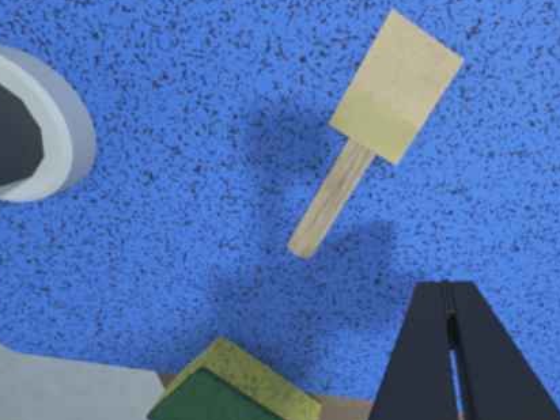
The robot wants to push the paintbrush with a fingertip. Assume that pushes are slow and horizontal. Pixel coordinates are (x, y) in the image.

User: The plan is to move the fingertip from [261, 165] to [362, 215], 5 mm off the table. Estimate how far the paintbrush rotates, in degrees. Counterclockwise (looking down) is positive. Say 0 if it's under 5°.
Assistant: 28
